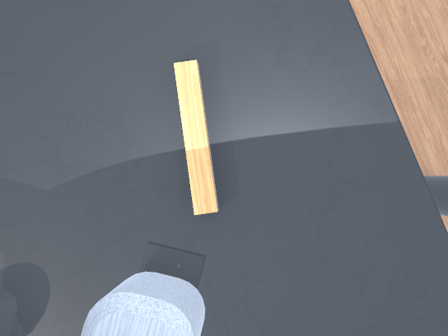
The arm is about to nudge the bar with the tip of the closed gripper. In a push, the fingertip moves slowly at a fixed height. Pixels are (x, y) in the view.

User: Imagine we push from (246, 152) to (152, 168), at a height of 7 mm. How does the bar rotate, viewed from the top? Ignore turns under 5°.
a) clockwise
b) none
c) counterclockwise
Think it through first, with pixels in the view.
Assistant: In the view, it goes mostly left.
The center of mass is at (196, 137).
The push's line passes below the center of mass.
Pushing left, below the center of mass, turns it clockwise.
Answer: a
